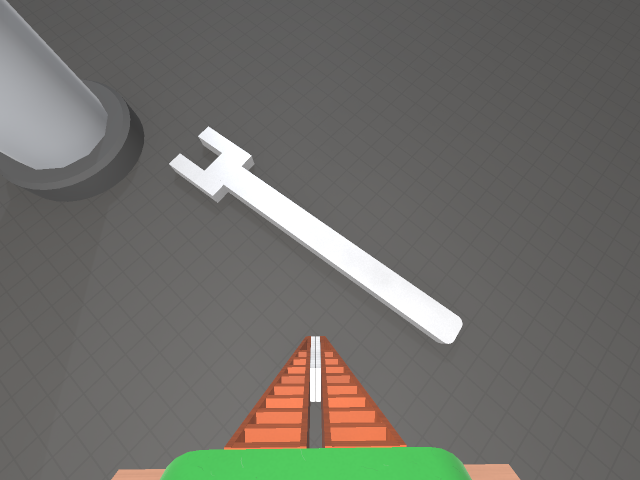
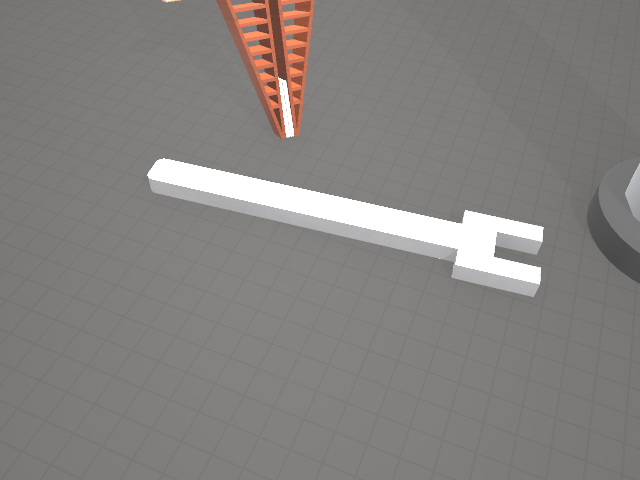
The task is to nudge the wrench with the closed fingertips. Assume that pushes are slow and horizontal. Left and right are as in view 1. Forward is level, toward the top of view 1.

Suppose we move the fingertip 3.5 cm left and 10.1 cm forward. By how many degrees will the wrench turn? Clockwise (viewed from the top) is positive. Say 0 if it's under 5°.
9

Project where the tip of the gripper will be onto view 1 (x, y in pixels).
(264, 190)

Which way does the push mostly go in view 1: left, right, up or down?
up

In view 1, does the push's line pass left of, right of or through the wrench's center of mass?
Left of it

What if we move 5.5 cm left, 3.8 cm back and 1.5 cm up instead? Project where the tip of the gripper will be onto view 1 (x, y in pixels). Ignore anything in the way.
(199, 437)

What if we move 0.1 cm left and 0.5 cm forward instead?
(314, 341)

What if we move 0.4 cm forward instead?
(315, 342)
